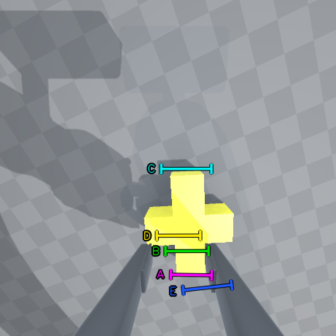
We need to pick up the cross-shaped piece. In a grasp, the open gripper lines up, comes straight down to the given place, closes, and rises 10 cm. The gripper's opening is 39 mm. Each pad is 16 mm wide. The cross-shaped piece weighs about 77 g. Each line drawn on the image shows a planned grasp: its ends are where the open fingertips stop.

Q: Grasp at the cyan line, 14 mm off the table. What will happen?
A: It's held firmly, and lifts cleanly.
